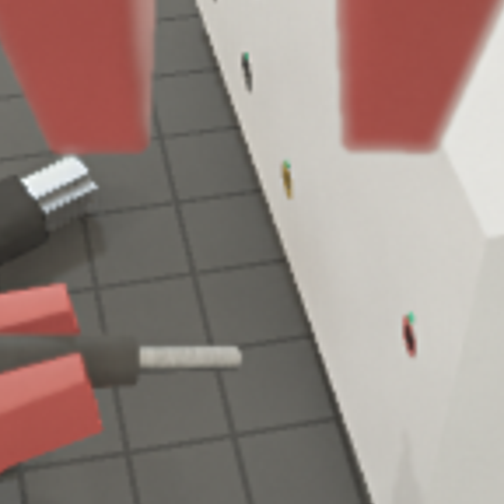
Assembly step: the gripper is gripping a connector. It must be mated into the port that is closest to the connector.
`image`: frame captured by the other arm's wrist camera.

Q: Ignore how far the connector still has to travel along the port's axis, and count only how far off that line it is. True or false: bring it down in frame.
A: True
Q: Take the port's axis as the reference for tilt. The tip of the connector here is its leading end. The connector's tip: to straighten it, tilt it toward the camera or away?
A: Toward, by 14°.
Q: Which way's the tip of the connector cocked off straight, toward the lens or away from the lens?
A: Away
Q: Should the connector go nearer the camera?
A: Yes
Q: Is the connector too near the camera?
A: No
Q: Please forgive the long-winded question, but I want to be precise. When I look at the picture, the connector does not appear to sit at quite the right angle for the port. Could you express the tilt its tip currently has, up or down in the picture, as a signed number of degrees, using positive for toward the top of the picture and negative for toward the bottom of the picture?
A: -9°
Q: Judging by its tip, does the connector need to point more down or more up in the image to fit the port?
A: up
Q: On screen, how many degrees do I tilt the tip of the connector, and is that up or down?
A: 9°, up
